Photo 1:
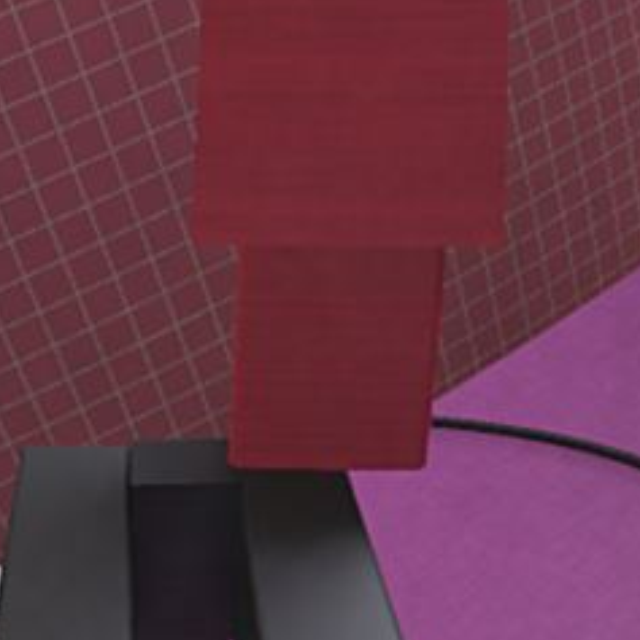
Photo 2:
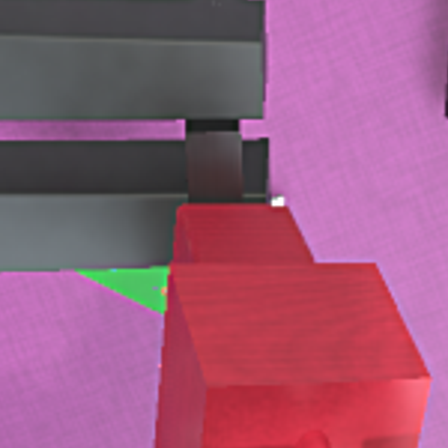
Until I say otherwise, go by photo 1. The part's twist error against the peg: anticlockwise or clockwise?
The twist error is clockwise.

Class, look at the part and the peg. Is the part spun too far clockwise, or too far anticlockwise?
clockwise

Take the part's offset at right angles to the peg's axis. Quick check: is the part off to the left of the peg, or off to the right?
It's off to the right.

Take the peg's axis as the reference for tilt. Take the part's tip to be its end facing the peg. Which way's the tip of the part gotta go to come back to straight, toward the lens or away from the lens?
Away

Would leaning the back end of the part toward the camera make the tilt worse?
No

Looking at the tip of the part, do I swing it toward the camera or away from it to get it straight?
Away

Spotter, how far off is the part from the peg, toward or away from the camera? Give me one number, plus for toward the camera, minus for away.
-2.7 mm
